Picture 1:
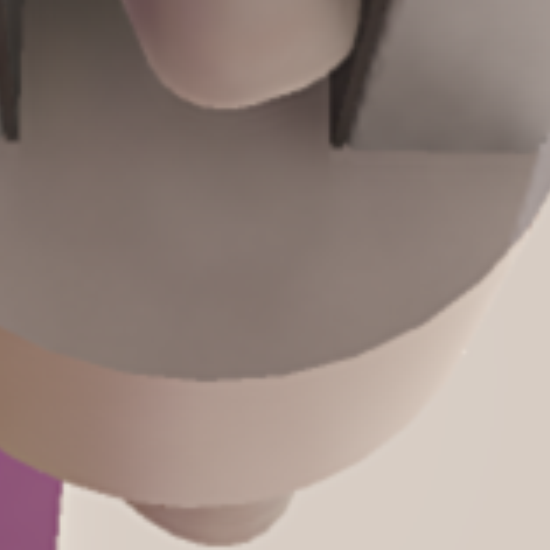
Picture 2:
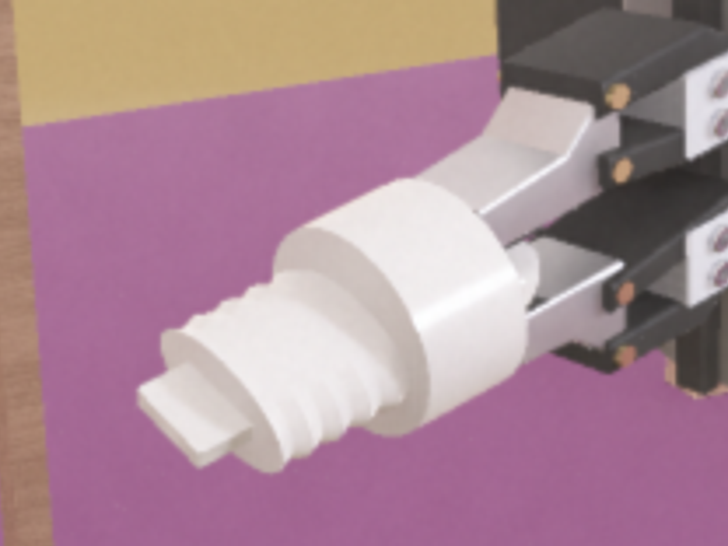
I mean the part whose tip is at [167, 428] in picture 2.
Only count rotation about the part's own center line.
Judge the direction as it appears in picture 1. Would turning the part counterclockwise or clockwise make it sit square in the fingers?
Clockwise
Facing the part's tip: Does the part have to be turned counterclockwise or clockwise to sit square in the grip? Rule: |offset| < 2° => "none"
Counterclockwise
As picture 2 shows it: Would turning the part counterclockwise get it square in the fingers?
Yes
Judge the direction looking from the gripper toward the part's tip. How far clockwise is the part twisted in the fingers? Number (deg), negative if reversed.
-22
